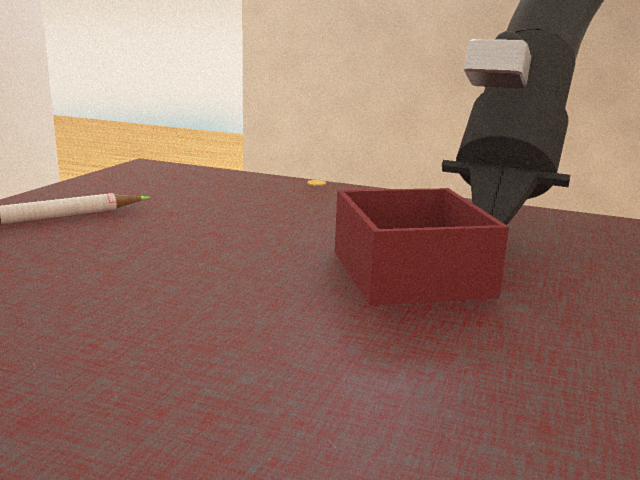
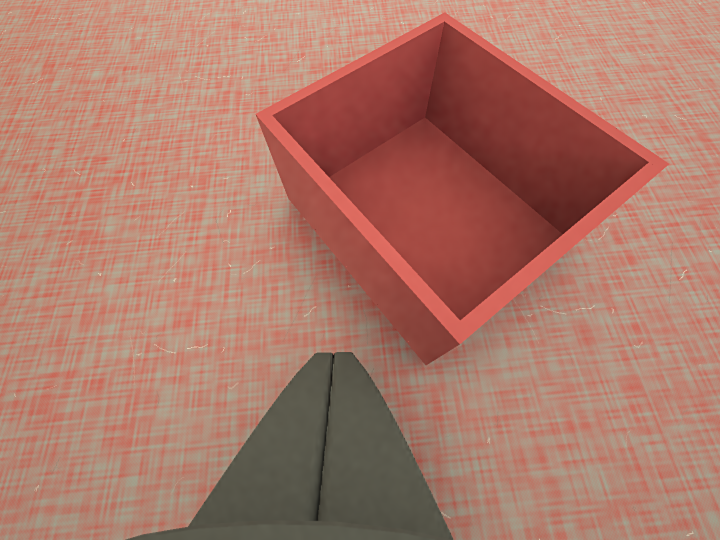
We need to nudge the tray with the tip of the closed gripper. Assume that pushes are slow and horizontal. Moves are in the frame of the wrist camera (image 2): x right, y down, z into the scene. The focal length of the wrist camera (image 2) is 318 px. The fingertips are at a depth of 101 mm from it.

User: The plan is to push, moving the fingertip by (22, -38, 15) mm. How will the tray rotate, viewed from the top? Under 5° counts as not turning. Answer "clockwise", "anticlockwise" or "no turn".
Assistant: no turn
